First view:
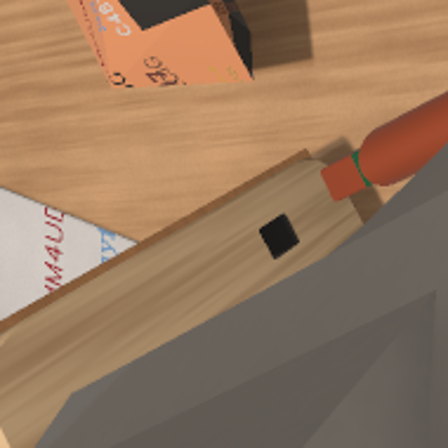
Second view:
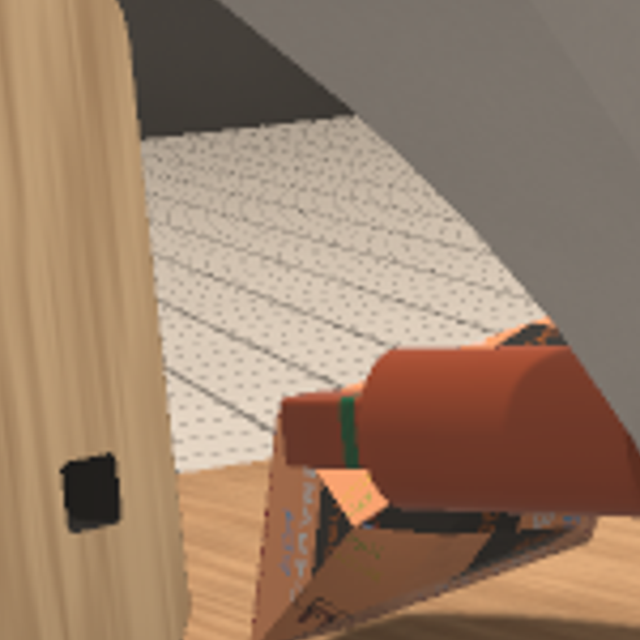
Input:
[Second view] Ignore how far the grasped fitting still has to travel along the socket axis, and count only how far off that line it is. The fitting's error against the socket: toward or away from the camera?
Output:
Away

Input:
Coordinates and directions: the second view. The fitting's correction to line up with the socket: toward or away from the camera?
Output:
Toward

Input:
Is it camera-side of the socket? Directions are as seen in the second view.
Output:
No.

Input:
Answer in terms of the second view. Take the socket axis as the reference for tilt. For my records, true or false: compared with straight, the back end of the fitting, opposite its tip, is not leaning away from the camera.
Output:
True

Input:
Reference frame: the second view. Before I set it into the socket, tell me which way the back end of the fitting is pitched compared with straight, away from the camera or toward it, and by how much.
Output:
Toward the camera by 2°

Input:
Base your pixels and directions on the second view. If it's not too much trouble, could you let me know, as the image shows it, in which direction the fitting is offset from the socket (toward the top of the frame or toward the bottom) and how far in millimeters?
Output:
Toward the top of the frame, 6 mm
